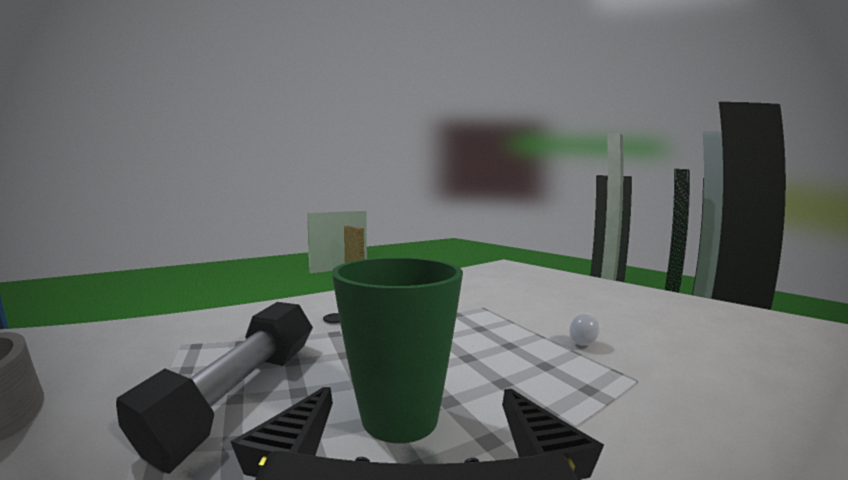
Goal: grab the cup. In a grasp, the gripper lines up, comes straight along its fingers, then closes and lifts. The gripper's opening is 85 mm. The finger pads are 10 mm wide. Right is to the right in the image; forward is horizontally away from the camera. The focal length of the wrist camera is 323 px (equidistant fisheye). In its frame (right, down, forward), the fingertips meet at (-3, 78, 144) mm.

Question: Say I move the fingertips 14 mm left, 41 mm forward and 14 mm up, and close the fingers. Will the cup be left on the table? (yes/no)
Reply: no

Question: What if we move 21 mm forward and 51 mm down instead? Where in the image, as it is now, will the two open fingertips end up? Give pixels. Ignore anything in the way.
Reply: (349, 439) and (485, 440)

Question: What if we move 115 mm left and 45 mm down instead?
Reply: (182, 419) and (293, 447)

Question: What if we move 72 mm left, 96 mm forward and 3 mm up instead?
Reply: (277, 314) and (381, 319)

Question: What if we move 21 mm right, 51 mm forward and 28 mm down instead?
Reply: (385, 388) and (511, 385)
